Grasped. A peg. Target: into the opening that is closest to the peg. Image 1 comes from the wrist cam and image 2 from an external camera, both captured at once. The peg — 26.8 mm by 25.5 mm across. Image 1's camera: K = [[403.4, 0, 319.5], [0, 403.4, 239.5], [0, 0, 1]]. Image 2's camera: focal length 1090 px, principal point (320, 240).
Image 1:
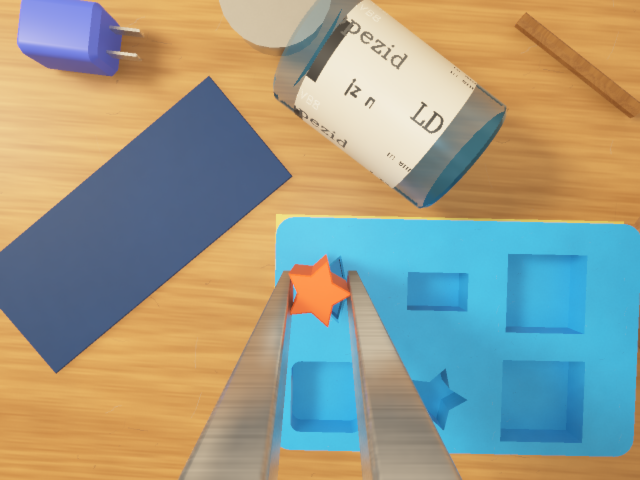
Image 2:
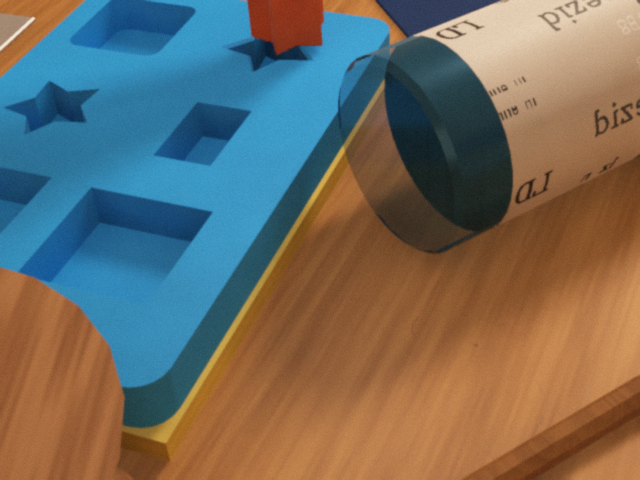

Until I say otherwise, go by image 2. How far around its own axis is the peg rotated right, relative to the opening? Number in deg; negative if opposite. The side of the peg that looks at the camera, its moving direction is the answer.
+1

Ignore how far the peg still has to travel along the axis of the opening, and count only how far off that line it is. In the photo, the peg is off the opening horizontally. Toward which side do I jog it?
The left side

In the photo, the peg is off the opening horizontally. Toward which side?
The right side

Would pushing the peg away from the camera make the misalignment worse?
Yes

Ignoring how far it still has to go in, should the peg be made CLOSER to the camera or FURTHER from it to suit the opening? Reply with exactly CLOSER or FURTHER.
CLOSER
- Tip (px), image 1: (317, 280)
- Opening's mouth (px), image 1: (328, 289)
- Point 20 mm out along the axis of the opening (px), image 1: (329, 295)
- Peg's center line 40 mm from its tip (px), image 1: (317, 292)
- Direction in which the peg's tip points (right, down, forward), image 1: [0.00, -0.03, 1.00]
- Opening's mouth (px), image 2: (272, 45)
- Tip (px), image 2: (291, 36)
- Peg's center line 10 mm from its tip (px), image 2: (288, 10)
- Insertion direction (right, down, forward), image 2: [0.06, 0.76, 0.64]
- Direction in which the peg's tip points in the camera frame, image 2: [0.06, 0.76, 0.64]
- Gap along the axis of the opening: 1.2 mm
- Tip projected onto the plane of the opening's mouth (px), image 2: (291, 39)
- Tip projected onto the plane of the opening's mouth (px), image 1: (317, 279)
